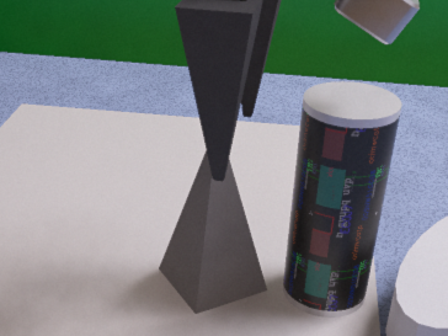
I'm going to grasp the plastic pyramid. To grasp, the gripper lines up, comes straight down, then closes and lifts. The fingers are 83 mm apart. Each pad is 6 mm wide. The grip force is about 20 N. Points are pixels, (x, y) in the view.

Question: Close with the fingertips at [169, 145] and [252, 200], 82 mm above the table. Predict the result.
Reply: It's held firmly, and lifts cleanly.
